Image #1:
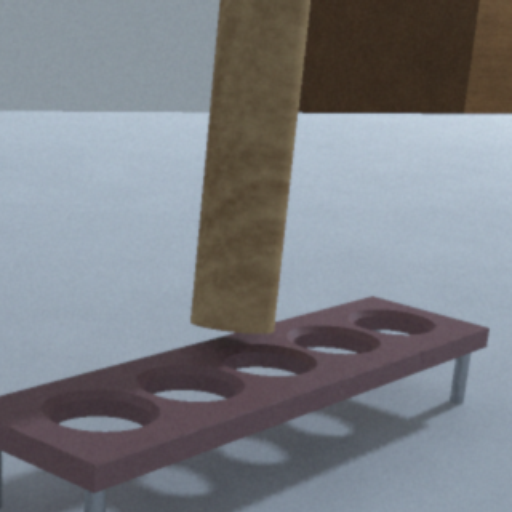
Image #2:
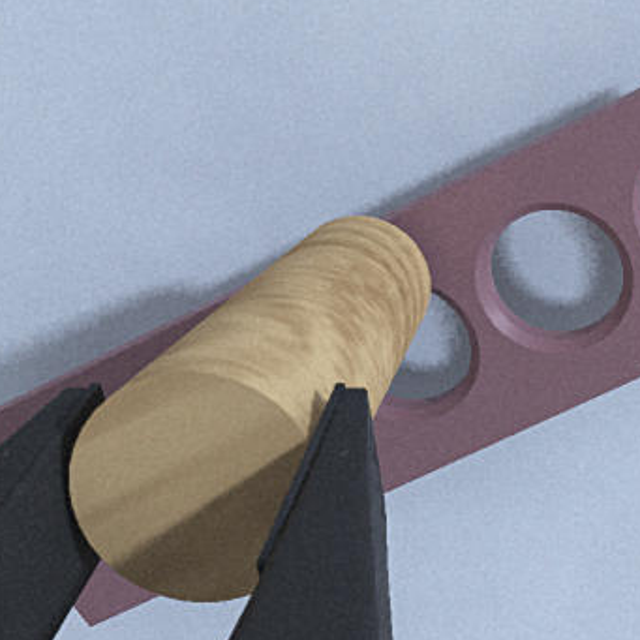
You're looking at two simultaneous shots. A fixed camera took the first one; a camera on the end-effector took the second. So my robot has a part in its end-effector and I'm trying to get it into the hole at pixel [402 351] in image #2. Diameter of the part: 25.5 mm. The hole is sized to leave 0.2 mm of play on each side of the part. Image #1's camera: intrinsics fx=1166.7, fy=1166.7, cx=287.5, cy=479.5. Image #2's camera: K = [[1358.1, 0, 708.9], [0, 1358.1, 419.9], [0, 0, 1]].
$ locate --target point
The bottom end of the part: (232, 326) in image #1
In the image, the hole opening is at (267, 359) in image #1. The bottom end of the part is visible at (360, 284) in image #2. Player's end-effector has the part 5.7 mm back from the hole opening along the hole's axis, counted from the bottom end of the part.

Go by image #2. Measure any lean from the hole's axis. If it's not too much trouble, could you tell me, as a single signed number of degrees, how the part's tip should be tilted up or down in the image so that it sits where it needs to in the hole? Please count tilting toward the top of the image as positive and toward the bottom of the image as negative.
+8°
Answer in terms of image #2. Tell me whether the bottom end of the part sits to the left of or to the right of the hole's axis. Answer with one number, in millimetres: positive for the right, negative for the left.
-5.1
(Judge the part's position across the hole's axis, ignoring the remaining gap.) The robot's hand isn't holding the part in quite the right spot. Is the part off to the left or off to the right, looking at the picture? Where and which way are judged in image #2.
It's off to the left.
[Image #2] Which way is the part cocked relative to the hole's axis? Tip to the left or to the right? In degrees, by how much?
left, 6°
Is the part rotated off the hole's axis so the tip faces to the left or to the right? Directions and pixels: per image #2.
left
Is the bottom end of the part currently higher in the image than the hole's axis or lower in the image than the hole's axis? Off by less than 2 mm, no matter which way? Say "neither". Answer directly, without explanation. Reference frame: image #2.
higher
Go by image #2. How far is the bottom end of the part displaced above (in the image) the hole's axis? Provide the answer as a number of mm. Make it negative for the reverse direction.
+15.4
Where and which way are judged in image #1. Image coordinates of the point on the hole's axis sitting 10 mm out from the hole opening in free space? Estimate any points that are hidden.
(269, 326)
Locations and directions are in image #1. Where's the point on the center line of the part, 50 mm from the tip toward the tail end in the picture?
(249, 156)
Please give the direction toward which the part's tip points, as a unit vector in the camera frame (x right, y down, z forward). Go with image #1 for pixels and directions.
[-0.11, 0.96, 0.25]
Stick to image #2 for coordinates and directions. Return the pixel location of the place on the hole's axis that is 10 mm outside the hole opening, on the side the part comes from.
(391, 371)
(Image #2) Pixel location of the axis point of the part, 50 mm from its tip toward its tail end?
(311, 347)
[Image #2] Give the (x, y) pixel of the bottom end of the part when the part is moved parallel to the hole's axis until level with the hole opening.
(367, 275)
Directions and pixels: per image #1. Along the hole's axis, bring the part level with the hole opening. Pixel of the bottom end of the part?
(231, 344)
